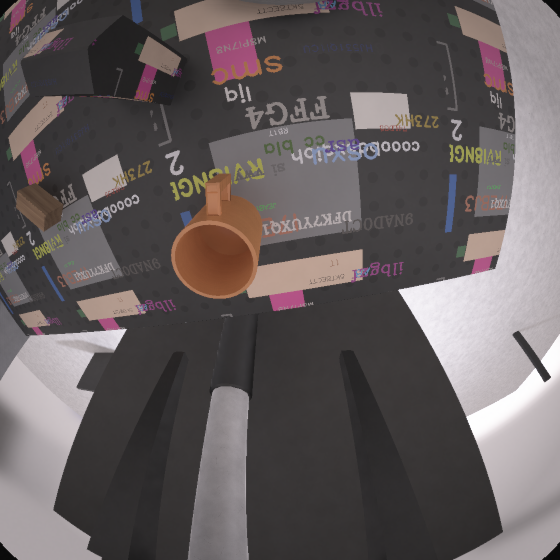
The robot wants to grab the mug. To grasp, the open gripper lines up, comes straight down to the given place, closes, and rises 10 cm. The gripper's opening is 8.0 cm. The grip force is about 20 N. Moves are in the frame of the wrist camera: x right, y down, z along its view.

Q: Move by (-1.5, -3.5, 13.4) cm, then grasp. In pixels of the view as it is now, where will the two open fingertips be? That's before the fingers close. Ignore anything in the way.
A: (219, 284) and (294, 283)

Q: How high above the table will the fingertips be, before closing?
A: 5.4 cm

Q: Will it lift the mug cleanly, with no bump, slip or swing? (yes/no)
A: no

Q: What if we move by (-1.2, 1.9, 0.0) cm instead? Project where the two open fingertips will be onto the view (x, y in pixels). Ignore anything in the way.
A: (170, 384) and (316, 388)

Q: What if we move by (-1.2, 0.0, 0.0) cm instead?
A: (166, 353) and (316, 355)

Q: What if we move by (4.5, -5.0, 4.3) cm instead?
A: (272, 264) and (385, 262)

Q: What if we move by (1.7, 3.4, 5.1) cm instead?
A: (237, 378) and (343, 375)

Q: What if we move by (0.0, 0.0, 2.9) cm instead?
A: (203, 342) and (328, 340)

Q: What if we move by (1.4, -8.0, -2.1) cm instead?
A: (198, 188) and (380, 186)

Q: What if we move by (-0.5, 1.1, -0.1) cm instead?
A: (179, 374) and (330, 375)
